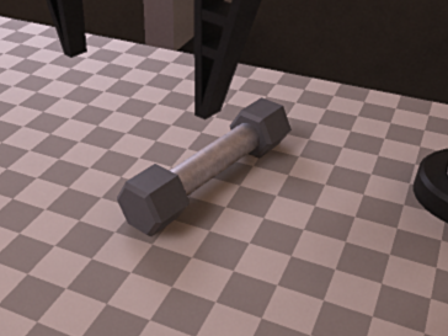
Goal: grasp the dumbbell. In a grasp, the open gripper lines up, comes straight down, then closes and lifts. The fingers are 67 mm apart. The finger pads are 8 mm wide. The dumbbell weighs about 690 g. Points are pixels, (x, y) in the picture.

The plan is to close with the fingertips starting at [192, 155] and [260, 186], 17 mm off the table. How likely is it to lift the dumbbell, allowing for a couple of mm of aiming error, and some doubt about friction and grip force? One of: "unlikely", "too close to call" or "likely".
likely
